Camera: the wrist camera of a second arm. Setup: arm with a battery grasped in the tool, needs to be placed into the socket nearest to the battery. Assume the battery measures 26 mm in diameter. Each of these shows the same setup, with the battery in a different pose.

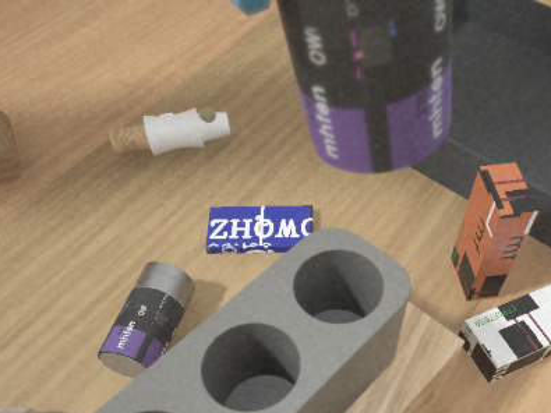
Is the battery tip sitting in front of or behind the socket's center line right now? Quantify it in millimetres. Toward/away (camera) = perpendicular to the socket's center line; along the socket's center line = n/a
9.4 mm in front
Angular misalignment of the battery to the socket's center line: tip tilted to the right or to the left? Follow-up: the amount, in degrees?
11° right
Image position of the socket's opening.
(338, 285)
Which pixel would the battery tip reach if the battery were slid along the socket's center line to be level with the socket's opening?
(361, 312)
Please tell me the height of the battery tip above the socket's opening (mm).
64.5

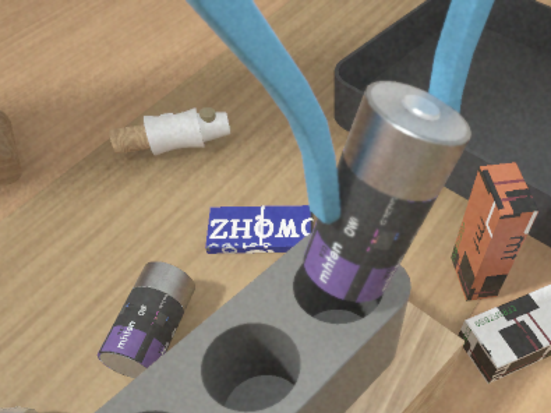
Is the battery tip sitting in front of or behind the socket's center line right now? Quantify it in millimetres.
0.7 mm behind
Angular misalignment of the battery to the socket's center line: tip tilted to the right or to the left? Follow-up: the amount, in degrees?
18° left
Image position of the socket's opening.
(338, 285)
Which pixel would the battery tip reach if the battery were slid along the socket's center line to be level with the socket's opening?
(345, 283)
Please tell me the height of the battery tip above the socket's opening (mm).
6.7

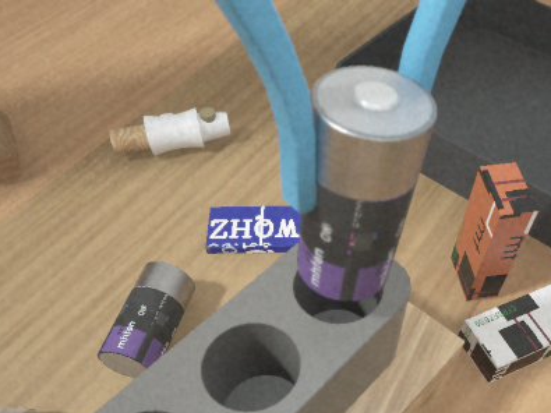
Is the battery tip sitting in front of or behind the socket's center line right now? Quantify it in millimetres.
2.1 mm in front
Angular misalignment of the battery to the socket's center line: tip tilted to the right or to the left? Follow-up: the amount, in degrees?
6° left
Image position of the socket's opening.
(338, 285)
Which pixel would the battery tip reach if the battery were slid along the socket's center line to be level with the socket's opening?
(342, 290)
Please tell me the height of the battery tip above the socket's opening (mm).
12.5

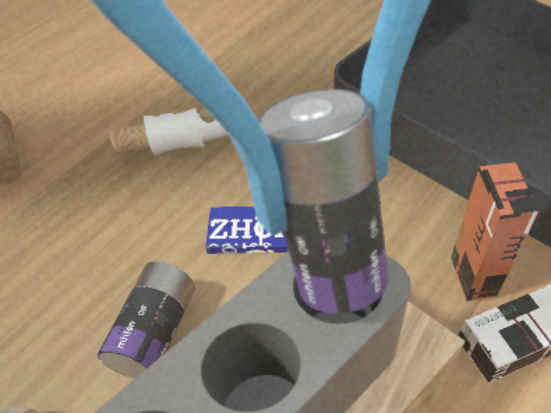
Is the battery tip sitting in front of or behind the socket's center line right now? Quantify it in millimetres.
3.4 mm in front
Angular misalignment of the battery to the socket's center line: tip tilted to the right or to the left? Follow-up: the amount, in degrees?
10° right
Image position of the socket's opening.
(338, 285)
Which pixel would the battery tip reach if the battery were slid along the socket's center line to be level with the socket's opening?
(343, 294)
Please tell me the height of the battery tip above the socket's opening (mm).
6.0

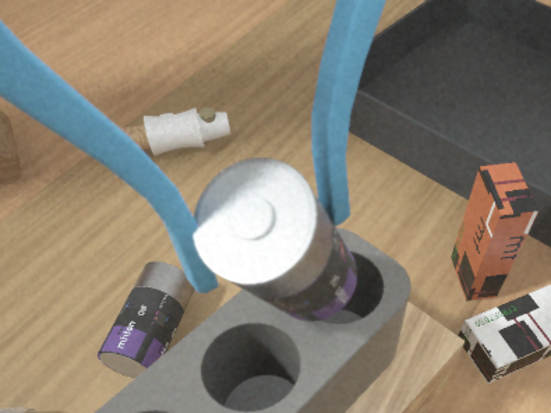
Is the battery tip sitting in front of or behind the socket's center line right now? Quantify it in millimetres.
1.8 mm in front
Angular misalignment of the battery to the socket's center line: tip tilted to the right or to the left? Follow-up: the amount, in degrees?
12° right
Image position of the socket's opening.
(338, 285)
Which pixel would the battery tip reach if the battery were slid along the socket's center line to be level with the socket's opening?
(313, 290)
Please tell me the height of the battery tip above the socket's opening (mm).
6.6

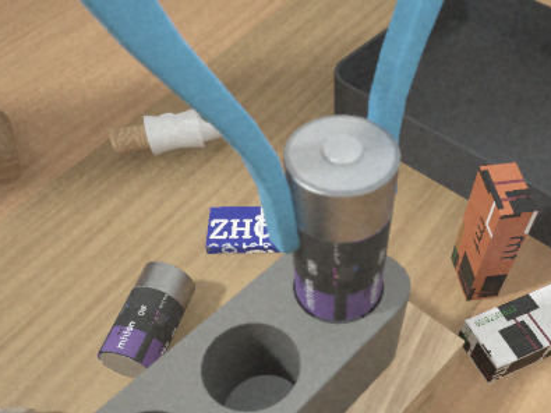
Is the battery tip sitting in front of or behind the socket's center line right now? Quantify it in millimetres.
0.0 mm
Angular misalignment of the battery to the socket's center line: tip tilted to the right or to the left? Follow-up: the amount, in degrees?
0°
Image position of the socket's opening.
(338, 285)
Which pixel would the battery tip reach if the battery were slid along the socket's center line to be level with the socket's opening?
(338, 285)
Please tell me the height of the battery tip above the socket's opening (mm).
0.2

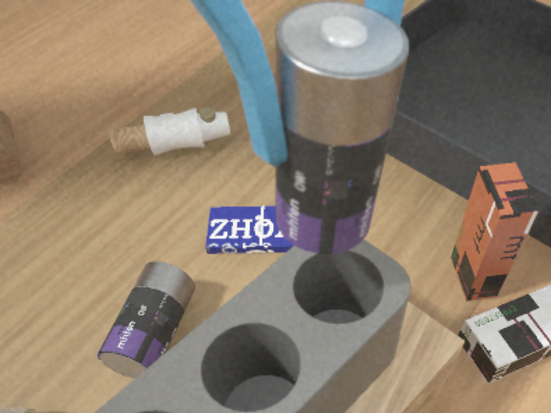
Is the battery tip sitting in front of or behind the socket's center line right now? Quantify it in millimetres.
6.9 mm behind
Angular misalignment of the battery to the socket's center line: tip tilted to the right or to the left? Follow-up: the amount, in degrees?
5° left
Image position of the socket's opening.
(338, 285)
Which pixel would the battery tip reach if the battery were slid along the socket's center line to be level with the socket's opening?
(323, 266)
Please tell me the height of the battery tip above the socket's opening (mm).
21.7
